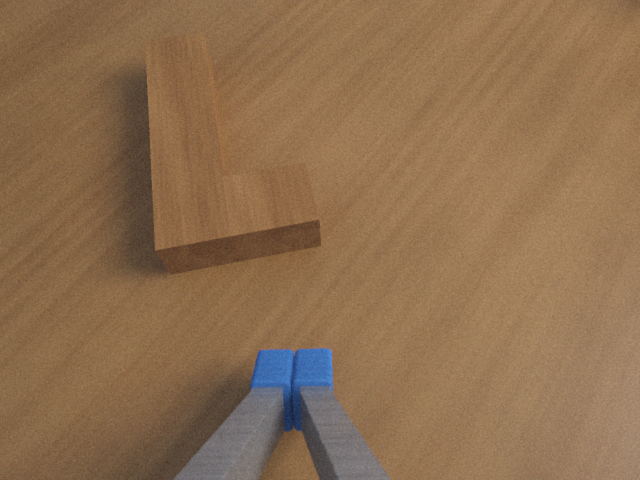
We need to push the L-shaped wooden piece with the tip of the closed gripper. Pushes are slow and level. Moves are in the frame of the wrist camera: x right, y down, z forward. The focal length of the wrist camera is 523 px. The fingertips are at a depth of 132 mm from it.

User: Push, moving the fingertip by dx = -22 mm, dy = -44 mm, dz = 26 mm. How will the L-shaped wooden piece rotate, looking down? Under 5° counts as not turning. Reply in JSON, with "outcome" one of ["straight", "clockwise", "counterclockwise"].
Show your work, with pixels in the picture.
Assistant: The push goes from [295, 372] to [226, 205].
In the picture, it goes mostly up.
The center of mass is at [206, 156].
The push's line passes through the center of mass.
Pushing up, through the center of mass, slides it with almost no turn.
Answer: {"outcome": "straight"}

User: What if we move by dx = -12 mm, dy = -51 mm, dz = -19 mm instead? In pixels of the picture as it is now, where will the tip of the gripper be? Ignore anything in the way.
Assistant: [237, 156]

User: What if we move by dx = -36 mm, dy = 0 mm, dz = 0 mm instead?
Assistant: [152, 372]
